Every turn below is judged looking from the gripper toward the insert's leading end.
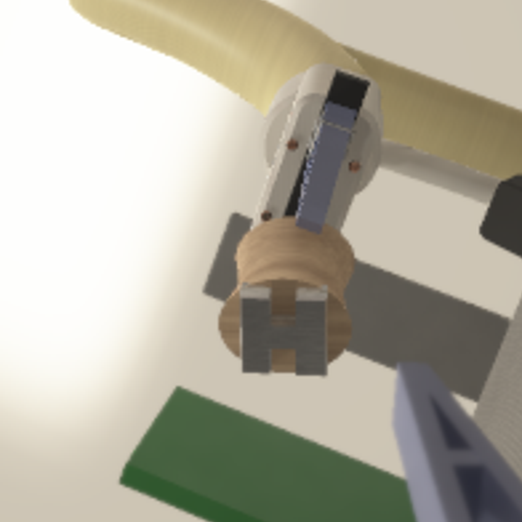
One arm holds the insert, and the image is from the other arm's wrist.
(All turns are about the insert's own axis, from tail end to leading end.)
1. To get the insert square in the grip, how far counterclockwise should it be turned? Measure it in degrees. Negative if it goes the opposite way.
+19.0
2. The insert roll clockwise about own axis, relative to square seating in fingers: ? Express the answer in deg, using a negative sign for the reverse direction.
+19.0
